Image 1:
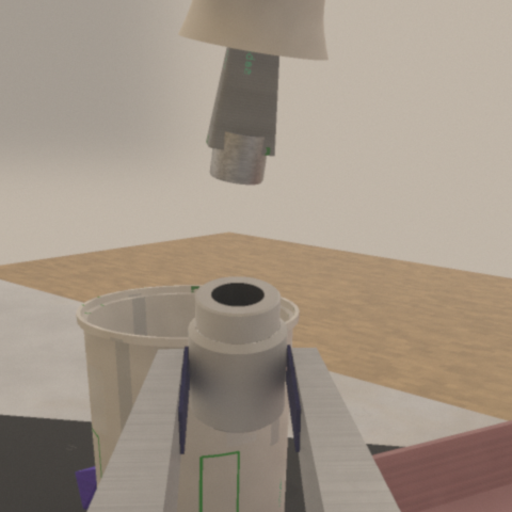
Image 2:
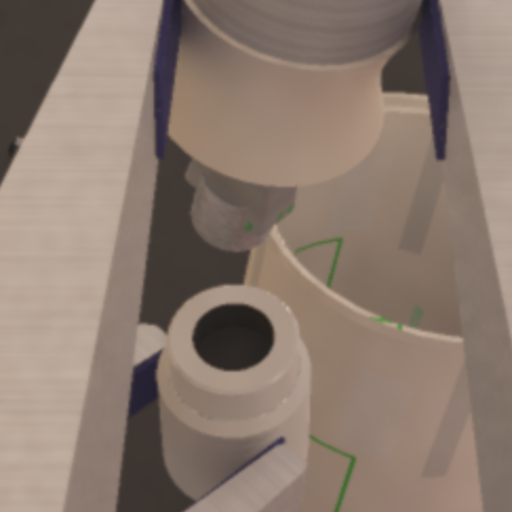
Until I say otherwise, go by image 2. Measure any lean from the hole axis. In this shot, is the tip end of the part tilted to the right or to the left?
It's tilted to the left.

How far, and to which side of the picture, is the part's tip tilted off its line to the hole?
11° to the left
